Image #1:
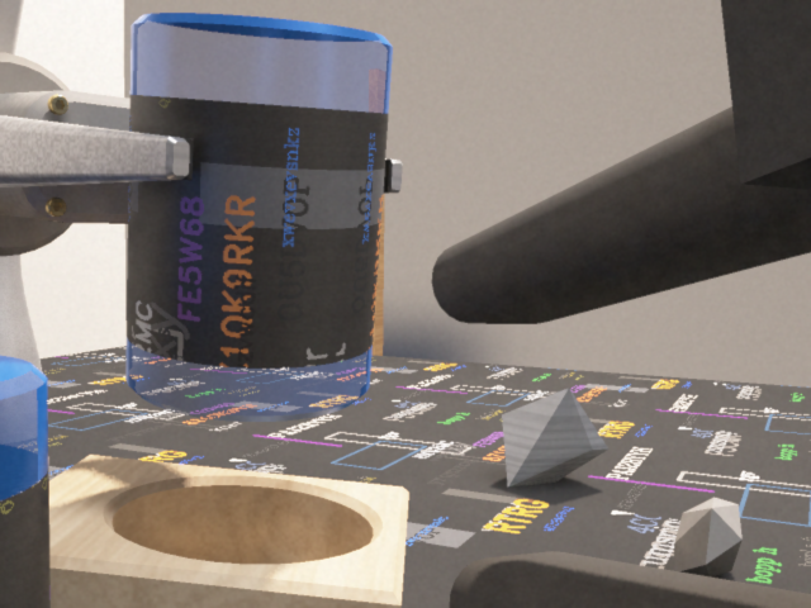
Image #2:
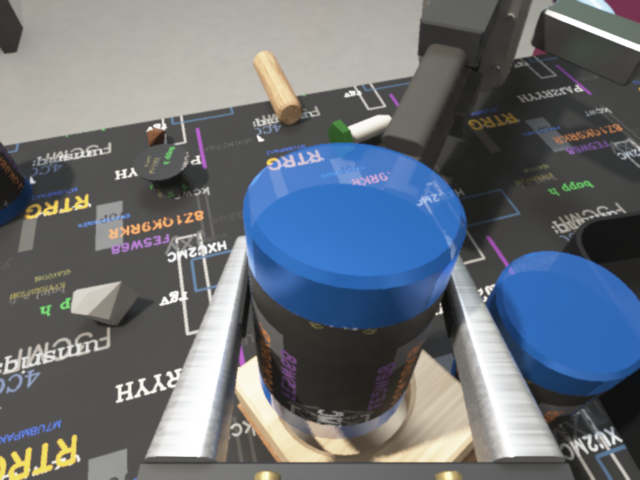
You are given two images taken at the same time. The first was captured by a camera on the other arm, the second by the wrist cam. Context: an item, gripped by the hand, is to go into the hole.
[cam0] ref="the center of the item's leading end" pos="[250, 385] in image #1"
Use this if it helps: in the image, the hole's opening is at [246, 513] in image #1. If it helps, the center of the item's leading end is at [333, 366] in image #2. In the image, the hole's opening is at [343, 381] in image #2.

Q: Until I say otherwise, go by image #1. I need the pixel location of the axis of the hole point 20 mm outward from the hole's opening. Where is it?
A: [254, 427]

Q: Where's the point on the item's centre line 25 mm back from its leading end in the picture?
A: [254, 280]

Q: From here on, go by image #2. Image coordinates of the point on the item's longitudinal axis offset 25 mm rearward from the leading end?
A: [338, 327]

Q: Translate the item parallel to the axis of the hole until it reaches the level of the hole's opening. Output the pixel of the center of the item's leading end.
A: [335, 397]

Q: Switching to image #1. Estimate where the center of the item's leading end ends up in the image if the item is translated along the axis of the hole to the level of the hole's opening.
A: [239, 503]

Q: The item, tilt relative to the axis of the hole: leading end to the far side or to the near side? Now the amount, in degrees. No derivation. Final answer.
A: 6.9° to the far side

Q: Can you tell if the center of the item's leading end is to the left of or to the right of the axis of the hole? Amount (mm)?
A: 1.7 mm left

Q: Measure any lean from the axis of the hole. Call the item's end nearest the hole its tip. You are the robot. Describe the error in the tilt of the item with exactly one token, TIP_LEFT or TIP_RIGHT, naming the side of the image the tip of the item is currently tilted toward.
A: TIP_RIGHT

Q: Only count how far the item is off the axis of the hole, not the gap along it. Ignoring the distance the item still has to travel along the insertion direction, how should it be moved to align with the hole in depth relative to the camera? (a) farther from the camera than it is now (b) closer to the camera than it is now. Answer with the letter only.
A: b
